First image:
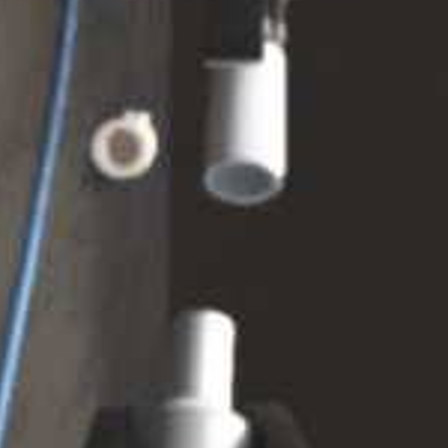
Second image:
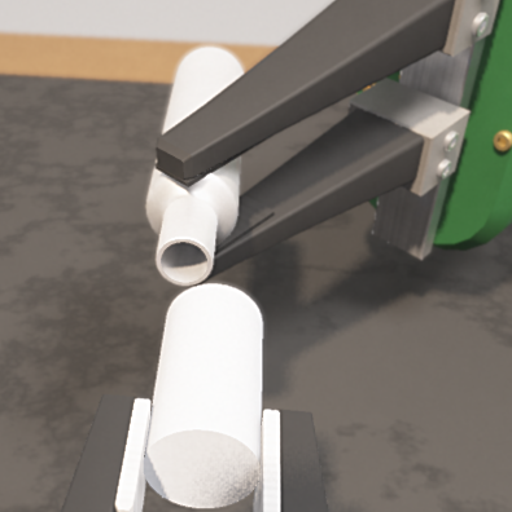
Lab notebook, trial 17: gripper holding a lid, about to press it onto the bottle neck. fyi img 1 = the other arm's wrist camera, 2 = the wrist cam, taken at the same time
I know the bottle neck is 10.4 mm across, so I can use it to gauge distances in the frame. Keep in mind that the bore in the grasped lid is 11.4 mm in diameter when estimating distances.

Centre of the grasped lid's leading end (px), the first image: [242, 181]
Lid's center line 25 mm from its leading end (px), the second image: [204, 442]
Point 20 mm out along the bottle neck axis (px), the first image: [208, 225]
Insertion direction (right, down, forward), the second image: [0.05, -0.70, 0.71]
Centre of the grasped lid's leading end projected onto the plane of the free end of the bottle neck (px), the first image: [236, 308]
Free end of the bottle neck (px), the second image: [184, 262]
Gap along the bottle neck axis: 25.7 mm
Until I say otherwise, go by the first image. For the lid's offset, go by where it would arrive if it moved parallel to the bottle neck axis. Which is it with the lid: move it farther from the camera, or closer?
Move it farther from the camera, 6.9 mm.
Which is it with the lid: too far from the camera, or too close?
Too close to the camera, 6.9 mm.
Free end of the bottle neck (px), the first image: [201, 325]
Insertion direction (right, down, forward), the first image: [-0.10, 0.72, -0.68]
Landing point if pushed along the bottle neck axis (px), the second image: [222, 234]
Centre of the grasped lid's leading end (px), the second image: [214, 323]
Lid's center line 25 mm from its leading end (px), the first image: [246, 79]
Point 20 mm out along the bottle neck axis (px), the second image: [174, 330]
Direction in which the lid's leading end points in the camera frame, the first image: [-0.10, 0.72, -0.68]
